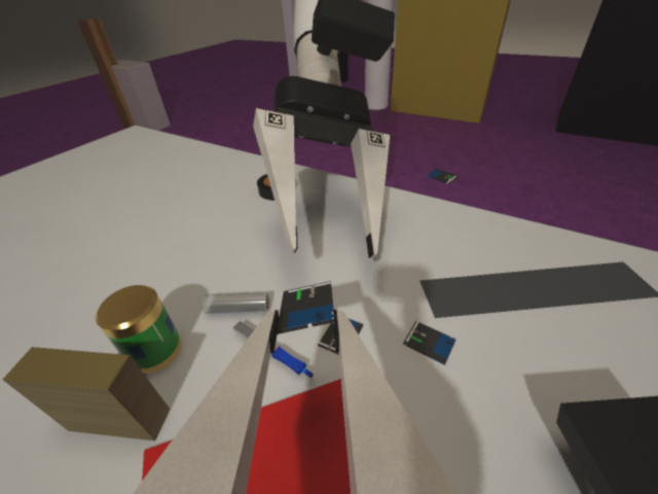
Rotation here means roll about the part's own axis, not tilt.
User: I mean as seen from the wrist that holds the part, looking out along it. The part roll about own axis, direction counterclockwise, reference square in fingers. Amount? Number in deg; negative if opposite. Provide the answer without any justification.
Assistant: 14

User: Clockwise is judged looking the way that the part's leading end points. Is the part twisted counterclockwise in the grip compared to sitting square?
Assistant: yes

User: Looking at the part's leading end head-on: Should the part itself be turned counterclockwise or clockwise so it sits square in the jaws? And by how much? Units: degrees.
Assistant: counterclockwise, 14 degrees
